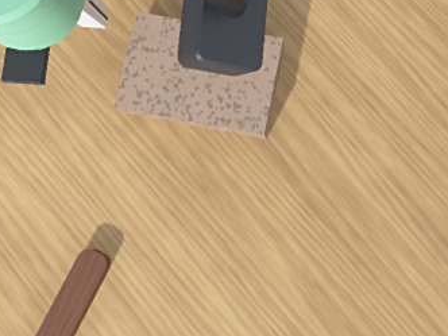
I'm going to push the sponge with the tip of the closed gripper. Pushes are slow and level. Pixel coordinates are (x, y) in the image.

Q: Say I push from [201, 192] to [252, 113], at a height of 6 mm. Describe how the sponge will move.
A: It slides, and turns counterclockwise by about 20° (seen from above).
